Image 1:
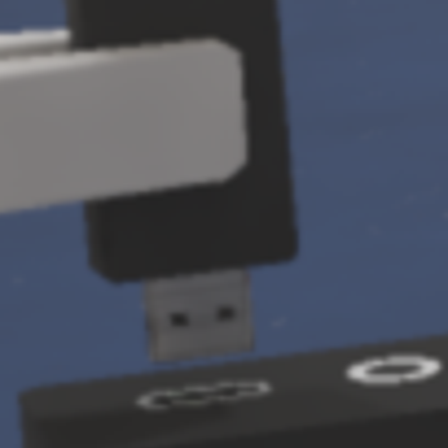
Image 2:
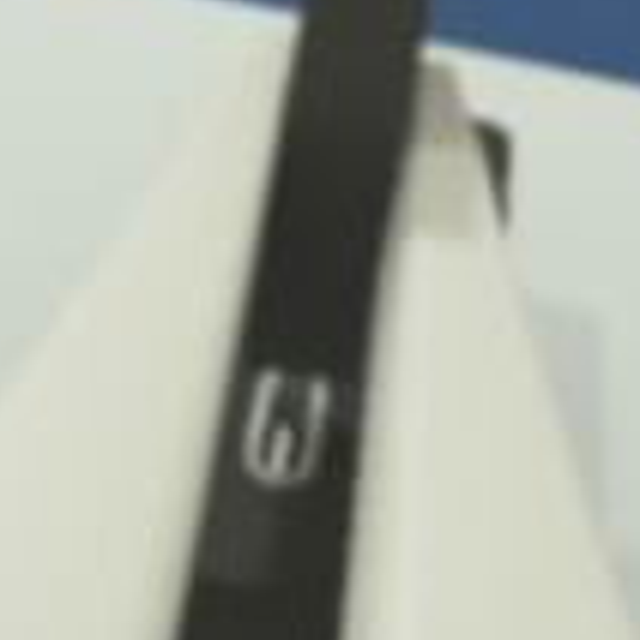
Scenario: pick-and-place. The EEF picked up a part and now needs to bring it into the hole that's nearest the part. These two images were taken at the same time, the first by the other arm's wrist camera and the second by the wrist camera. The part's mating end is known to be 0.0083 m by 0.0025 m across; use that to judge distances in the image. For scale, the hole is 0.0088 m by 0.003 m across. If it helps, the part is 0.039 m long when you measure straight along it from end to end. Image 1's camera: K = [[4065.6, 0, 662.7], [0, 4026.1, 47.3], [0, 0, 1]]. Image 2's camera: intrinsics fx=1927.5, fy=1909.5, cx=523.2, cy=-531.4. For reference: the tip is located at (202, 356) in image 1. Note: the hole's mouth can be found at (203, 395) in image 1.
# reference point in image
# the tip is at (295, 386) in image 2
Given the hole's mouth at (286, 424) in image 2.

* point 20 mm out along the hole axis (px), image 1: (183, 141)
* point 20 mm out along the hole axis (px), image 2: (344, 174)
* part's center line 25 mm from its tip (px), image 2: (353, 63)
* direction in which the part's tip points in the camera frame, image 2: [-0.18, 0.95, 0.27]
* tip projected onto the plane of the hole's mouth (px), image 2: (286, 422)
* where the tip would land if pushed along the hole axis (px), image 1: (205, 394)

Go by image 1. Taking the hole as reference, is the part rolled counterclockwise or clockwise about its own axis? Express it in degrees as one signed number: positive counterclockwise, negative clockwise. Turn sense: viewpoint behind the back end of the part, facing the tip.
2

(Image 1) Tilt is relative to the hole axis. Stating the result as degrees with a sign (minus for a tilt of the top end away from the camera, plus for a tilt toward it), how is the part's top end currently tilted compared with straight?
-2°

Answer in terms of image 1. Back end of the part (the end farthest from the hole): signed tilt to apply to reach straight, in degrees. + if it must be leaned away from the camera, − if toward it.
-2°

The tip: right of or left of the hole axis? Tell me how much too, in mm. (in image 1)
right, 0.1 mm
